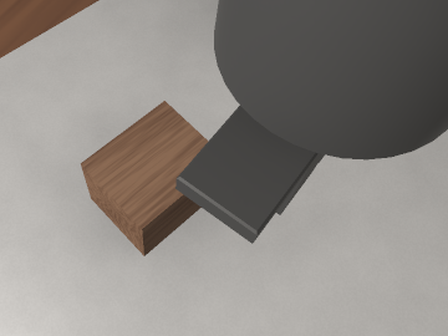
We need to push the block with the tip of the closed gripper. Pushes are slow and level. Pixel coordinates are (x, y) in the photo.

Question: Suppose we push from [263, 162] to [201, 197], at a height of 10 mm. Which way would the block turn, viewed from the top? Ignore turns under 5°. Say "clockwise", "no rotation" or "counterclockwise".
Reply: clockwise
